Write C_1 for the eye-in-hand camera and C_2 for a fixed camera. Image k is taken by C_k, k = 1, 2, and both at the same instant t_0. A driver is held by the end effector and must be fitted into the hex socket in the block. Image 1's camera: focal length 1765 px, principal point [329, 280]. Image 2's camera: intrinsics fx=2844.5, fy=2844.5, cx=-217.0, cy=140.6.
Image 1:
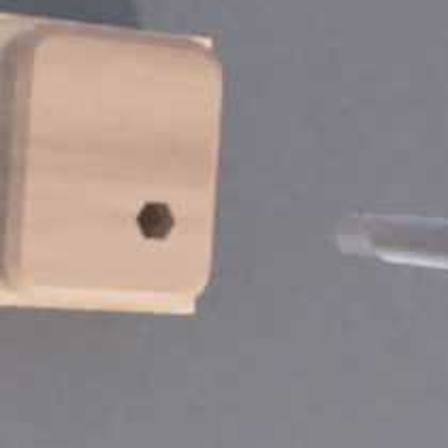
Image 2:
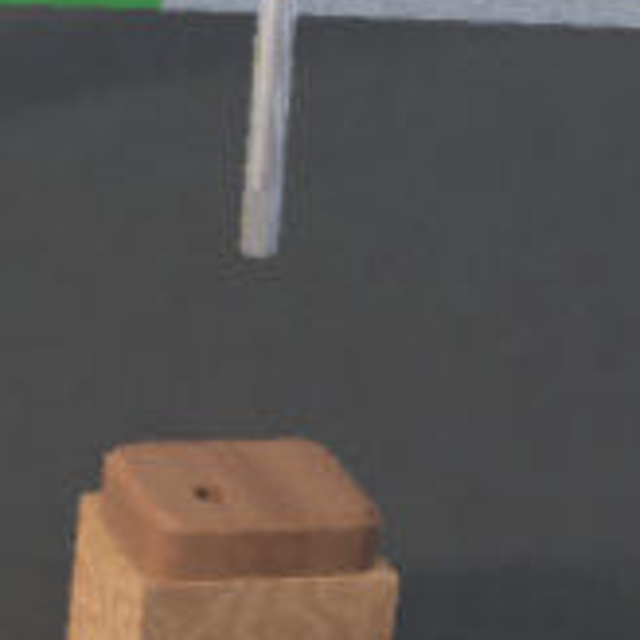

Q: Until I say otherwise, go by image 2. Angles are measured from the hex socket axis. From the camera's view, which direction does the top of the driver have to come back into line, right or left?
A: Right

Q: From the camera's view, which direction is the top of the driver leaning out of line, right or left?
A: Left

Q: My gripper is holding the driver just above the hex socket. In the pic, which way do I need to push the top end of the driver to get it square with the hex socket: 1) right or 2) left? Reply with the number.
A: 1

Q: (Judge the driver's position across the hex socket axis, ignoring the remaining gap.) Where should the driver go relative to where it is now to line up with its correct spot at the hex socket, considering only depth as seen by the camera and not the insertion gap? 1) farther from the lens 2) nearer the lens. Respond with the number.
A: 1

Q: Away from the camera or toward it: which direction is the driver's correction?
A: Away from the camera.

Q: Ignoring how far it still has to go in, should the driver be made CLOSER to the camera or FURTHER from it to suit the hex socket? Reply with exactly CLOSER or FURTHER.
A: FURTHER

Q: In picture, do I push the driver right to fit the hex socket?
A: No

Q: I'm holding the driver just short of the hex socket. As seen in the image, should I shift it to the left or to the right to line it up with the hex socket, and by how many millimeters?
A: To the left, 3 mm

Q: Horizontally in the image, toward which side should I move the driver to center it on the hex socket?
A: The left.
